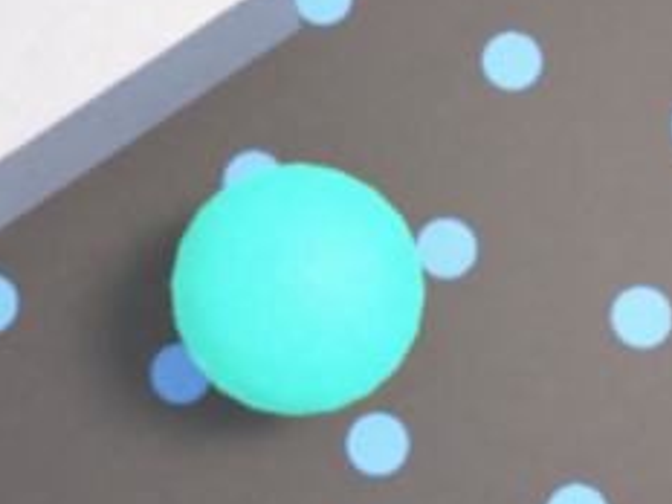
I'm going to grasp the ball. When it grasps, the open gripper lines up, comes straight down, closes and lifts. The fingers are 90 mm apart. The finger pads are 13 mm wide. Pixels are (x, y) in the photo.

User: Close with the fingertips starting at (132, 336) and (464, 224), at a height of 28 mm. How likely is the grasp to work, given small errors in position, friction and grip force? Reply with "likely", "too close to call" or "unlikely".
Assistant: likely
